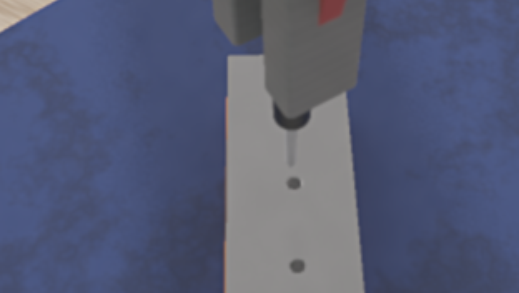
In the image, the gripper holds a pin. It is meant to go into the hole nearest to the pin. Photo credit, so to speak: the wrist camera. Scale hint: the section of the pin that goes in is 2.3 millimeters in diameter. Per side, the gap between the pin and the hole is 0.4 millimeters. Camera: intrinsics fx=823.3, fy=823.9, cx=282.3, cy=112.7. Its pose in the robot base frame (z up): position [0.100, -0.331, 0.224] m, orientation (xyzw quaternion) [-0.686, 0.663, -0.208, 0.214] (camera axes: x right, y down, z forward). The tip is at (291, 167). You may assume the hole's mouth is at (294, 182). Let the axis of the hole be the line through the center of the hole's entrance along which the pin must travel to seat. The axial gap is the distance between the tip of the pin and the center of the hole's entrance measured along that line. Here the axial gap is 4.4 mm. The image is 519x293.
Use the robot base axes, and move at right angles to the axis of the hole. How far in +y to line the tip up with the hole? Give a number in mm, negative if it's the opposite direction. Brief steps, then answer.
Move right ≈ 0.8 mm, along [0.01, -1.00, 0.00]
Move away from the camera ≈ -1.2 mm, along [1.00, 0.01, 0.00]
y: 0.8 × -1.0 + -1.2 × 0.01 = -0.8 mm
Answer: -0.8
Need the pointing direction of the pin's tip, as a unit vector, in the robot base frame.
[0.13, 0.00, -0.99]
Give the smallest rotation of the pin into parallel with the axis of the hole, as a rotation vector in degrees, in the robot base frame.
[0, 8, 0]
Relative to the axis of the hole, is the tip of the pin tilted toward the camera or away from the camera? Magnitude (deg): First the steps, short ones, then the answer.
If it were straight, the pin would be seen about 31° from end-on
It's seen about 24° from end-on
Its back end leans 31 - 24 = 7° toward the camera, so its tip points away from the camera
Answer: 7° away
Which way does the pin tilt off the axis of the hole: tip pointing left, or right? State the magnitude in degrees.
0°
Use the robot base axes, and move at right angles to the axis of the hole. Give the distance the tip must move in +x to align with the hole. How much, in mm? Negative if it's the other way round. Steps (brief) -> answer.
Move right ≈ 0.8 mm, along [0.01, -1.00, 0.00]
Move away from the camera ≈ -1.2 mm, along [1.00, 0.01, 0.00]
x: 0.8 × 0.01 + -1.2 × 1.0 = -1.2 mm
Answer: -1.2
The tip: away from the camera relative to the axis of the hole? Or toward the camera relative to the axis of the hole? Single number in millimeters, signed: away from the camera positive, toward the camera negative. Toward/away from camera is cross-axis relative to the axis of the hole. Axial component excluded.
+1.2
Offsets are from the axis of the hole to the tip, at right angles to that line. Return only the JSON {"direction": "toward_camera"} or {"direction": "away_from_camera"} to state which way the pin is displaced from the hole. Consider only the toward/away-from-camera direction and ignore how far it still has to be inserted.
{"direction": "away_from_camera"}
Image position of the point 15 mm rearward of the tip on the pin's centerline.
(291, 136)
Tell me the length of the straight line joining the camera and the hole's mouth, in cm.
17.8 cm
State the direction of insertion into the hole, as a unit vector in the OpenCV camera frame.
[0.00, 0.57, 0.82]
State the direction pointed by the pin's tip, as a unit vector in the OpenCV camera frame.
[0.00, 0.46, 0.89]
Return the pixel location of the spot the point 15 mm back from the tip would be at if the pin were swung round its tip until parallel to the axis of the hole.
(291, 127)
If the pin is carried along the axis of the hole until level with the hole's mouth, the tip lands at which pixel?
(290, 177)
